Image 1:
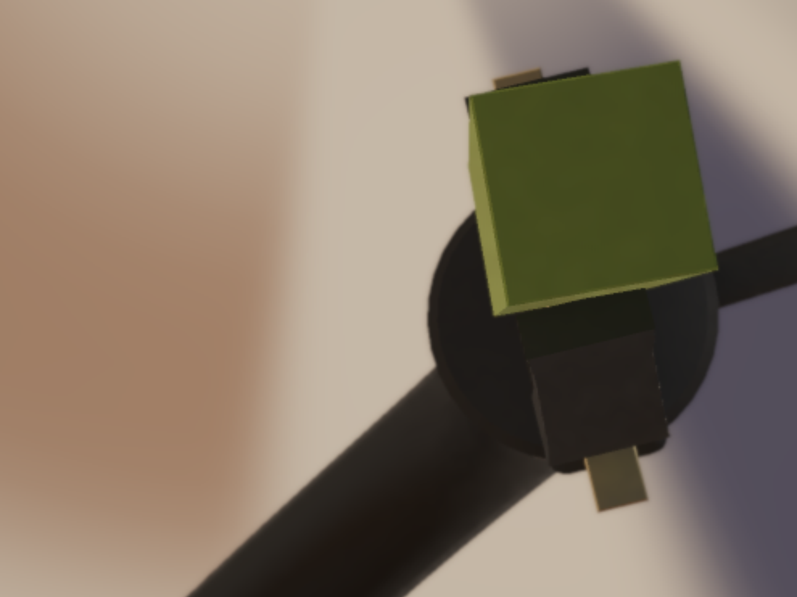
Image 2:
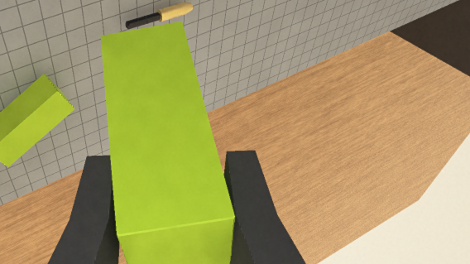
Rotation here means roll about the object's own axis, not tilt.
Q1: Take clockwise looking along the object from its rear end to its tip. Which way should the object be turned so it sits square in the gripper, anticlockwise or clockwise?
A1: clockwise
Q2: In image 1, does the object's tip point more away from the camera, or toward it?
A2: toward
